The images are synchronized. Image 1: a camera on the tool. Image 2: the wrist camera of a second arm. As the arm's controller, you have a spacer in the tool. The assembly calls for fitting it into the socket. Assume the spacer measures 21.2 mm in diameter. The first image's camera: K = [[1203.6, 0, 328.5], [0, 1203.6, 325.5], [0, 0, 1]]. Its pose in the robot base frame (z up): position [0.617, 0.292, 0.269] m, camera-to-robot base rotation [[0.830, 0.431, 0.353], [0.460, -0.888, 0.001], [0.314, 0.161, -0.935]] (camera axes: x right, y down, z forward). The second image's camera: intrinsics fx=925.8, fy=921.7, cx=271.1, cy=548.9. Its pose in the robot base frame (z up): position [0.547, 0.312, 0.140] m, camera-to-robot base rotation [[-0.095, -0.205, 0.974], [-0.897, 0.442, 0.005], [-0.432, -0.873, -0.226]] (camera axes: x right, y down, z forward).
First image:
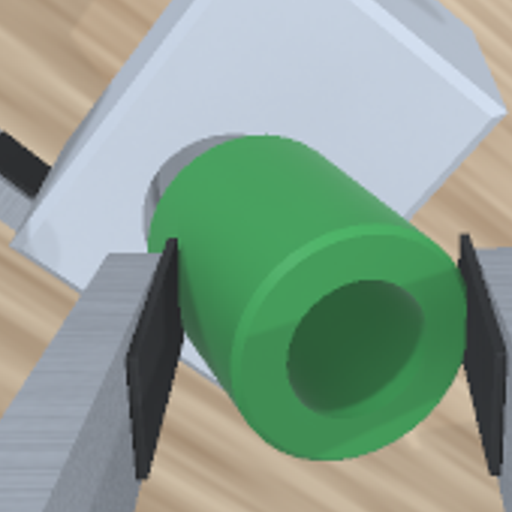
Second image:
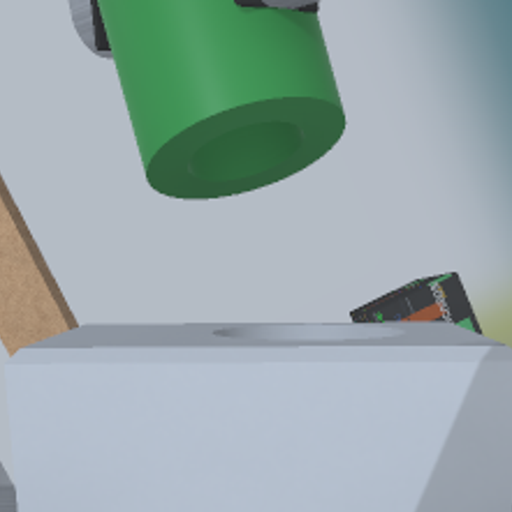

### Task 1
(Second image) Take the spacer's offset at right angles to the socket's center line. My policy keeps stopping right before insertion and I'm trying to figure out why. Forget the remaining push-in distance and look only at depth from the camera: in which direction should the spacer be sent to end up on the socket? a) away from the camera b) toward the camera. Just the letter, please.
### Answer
a

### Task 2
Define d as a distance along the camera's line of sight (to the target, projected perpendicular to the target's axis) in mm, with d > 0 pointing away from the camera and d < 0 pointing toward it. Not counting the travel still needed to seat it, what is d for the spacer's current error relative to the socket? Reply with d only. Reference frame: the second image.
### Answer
-1.7

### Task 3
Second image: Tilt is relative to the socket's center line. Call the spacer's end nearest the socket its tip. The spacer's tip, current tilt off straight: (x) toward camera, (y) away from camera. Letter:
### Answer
x

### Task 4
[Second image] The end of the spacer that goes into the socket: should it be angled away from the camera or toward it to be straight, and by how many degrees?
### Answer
Away from the camera, 17°
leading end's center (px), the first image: (253, 240)
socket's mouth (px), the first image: (237, 224)
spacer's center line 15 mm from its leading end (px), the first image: (311, 301)
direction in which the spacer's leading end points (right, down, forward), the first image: [-0.39, -0.41, 0.82]
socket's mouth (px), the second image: (308, 331)
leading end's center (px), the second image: (246, 152)
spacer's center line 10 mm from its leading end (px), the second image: (220, 59)
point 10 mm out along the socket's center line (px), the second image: (309, 236)
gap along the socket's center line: 18.2 mm
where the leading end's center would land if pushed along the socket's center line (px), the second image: (248, 333)
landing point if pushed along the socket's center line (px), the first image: (261, 173)

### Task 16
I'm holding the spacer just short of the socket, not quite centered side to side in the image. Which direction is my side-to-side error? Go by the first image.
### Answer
Rightward.

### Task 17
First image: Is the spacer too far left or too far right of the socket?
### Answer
right
